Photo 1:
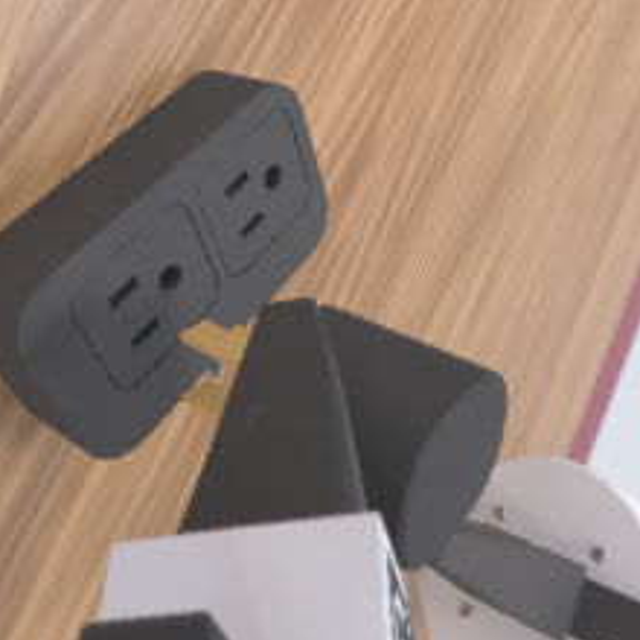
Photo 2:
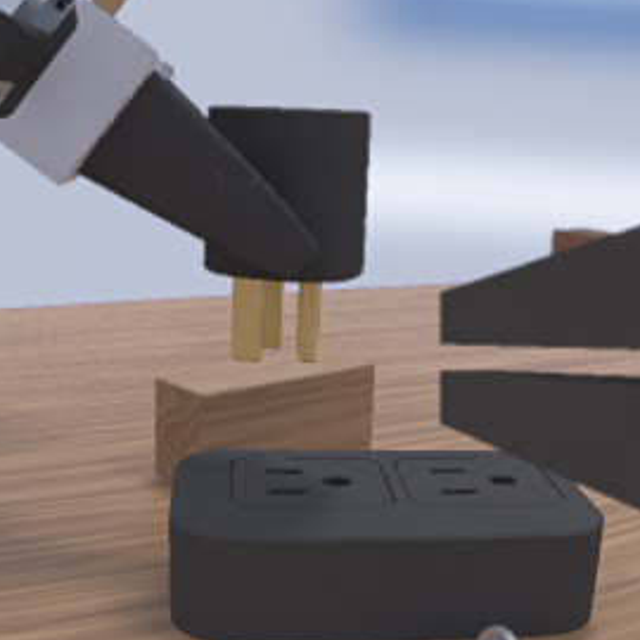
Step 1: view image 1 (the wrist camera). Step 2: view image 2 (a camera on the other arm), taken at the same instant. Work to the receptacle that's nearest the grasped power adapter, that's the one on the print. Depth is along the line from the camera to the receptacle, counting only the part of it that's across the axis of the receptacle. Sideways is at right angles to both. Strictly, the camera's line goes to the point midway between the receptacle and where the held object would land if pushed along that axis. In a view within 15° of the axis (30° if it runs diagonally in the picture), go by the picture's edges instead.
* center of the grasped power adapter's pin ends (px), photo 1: (212, 348)
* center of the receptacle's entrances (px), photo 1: (152, 297)
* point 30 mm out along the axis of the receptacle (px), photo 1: (257, 346)
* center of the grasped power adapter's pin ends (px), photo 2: (280, 357)
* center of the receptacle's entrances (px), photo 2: (309, 480)
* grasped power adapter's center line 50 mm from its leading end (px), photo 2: (289, 115)
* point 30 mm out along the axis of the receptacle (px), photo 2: (314, 342)
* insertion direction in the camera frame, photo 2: [-0.04, 0.98, 0.20]
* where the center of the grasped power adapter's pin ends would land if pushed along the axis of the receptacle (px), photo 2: (277, 473)
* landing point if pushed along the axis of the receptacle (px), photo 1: (122, 304)
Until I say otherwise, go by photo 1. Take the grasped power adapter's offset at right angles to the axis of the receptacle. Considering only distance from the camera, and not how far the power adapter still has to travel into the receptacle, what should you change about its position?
Move it farther from the camera
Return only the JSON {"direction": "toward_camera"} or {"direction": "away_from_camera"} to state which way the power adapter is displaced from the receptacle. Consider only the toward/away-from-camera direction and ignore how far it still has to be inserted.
{"direction": "toward_camera"}
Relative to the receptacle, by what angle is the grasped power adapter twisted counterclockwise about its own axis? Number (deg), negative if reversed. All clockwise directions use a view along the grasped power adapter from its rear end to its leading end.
-23
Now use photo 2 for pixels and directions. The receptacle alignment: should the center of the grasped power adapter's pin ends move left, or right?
right
